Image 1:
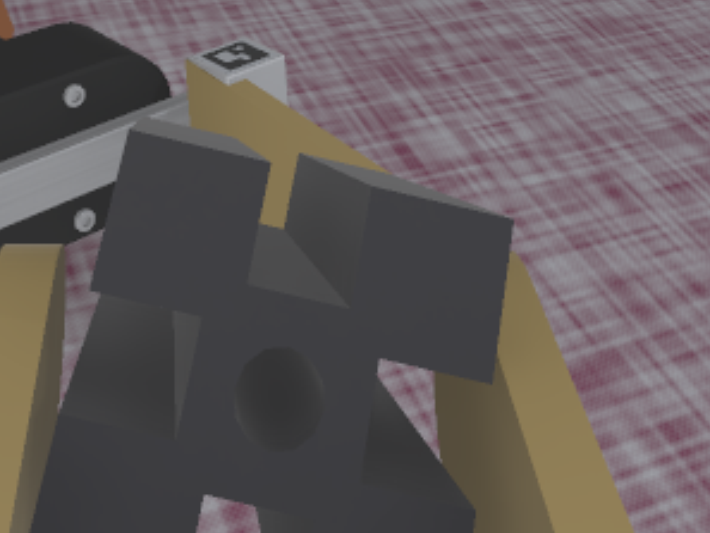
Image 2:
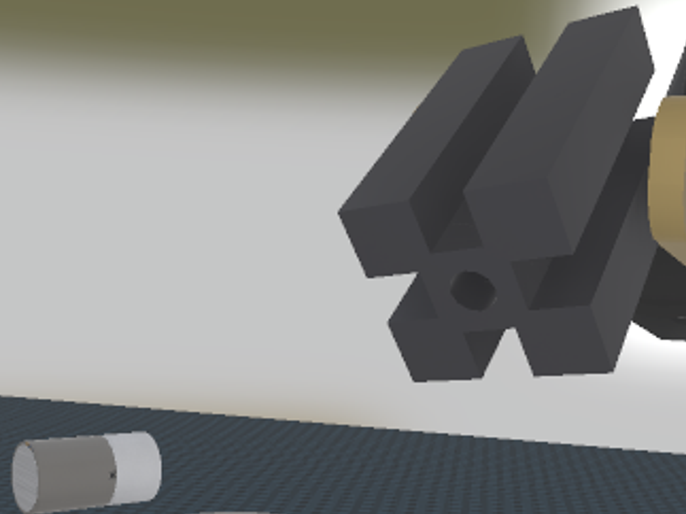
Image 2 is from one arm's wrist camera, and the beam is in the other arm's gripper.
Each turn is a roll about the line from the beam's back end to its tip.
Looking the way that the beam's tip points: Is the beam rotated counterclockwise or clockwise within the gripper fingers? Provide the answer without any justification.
clockwise

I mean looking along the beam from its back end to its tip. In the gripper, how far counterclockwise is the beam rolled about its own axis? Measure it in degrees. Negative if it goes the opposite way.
-11.3
